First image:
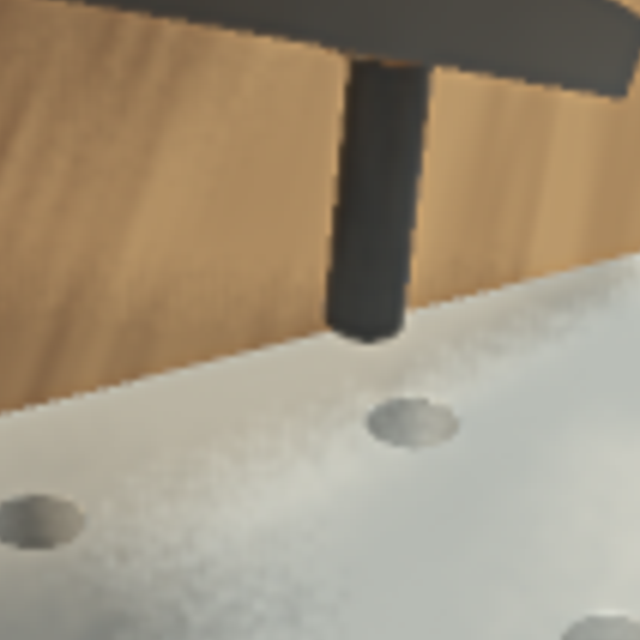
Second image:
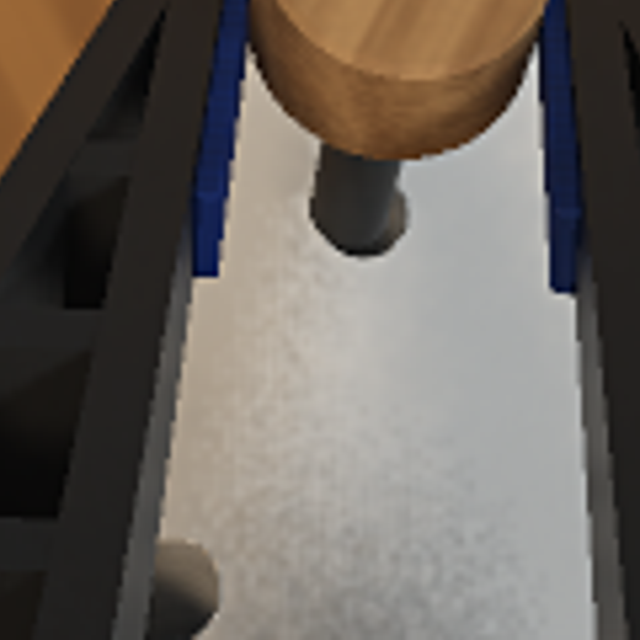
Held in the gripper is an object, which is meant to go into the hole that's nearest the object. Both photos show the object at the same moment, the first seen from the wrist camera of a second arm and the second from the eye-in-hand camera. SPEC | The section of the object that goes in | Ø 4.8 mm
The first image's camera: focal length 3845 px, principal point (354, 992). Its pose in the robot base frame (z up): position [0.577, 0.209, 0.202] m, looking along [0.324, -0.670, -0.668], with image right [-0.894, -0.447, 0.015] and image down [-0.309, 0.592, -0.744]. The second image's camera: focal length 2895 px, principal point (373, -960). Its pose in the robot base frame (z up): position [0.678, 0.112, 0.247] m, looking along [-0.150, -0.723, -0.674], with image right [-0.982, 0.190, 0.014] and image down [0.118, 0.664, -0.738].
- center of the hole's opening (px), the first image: (412, 421)
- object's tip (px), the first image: (363, 318)
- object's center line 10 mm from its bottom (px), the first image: (379, 174)
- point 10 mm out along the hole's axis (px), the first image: (416, 278)
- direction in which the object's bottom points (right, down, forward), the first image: [-0.09, 0.70, 0.71]
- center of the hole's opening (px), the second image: (362, 212)
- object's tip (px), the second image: (349, 208)
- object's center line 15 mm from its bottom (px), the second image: (376, 85)
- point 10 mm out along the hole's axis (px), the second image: (364, 135)
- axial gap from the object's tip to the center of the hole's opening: 9 mm
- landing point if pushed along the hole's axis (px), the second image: (348, 275)
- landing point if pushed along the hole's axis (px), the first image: (361, 445)
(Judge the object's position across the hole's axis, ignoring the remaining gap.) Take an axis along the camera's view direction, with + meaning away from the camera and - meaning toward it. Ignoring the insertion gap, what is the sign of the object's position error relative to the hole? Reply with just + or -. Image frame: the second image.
-
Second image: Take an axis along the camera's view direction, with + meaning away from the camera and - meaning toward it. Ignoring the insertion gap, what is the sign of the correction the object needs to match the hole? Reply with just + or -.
+
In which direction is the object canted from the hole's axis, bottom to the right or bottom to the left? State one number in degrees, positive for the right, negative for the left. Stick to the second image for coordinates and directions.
-5
